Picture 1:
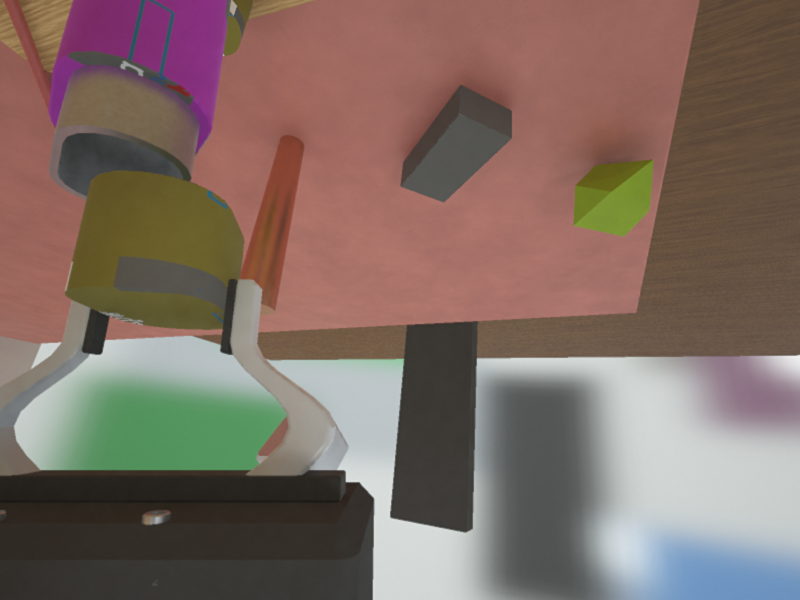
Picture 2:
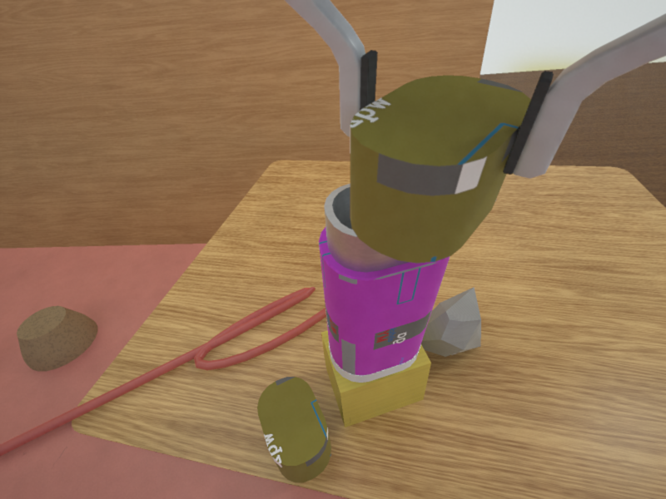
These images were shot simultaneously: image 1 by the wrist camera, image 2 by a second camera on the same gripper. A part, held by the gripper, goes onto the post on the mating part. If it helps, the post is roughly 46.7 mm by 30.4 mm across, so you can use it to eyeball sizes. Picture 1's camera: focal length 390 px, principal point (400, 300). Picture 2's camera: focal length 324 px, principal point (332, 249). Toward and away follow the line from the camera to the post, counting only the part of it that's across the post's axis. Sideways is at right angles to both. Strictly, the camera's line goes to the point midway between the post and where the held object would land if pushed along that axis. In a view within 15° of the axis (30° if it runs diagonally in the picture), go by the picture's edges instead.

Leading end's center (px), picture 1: (178, 218)
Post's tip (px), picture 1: (121, 177)
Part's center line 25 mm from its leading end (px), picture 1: (165, 299)
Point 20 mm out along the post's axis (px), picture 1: (107, 242)
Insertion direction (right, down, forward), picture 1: [0.00, -0.96, 0.26]
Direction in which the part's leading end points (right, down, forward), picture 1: [0.00, -0.96, 0.26]
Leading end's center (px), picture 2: (424, 204)
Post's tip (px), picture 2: (390, 201)
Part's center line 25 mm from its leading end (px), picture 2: (440, 126)
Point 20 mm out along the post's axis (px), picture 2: (395, 150)
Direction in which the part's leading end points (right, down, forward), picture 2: [0.04, 0.69, 0.73]
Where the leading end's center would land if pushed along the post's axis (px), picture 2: (419, 226)
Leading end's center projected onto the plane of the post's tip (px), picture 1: (183, 192)

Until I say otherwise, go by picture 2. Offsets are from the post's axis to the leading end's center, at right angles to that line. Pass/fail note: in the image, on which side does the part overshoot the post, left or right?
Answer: Right

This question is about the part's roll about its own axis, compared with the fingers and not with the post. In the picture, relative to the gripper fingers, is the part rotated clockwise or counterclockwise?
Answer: It's rotated clockwise.

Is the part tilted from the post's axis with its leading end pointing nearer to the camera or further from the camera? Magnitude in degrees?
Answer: 0.0°

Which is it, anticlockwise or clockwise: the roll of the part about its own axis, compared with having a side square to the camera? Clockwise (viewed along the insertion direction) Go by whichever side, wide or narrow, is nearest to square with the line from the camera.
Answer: Clockwise

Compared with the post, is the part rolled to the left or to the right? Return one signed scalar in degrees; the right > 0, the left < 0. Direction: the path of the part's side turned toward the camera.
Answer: 32.1

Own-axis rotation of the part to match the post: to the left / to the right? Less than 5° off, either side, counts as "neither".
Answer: Left

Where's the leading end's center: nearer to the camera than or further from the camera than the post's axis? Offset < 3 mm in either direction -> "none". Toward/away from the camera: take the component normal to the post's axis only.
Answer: Nearer

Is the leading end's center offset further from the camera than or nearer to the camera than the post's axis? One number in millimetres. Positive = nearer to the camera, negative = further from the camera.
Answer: 11.0

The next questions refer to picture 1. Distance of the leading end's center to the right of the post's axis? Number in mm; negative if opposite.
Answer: 15.5

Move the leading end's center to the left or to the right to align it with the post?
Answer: Left

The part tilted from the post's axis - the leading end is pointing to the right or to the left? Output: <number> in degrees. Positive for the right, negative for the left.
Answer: 0.0
